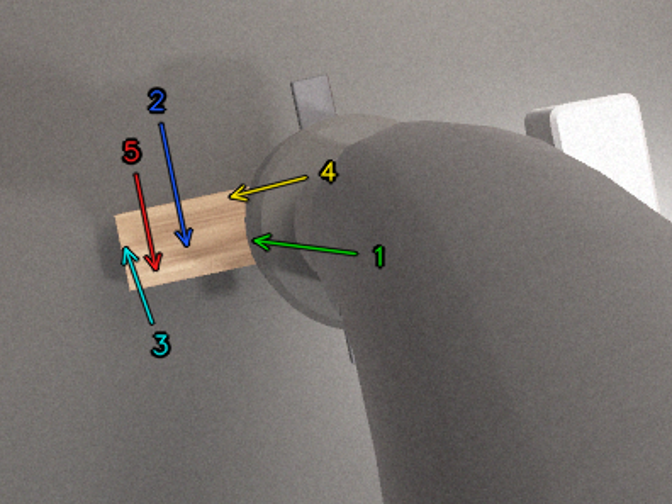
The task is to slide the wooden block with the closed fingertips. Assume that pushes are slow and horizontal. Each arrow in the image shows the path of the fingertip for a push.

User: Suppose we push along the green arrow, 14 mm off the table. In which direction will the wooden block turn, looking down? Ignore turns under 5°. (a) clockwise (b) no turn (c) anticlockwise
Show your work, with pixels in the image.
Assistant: The push goes from (355, 253) to (255, 240).
In the image, it goes mostly left.
The center of mass is at (199, 235).
The push's line passes through the center of mass.
Pushing left, through the center of mass, slides it with almost no turn.
Answer: b
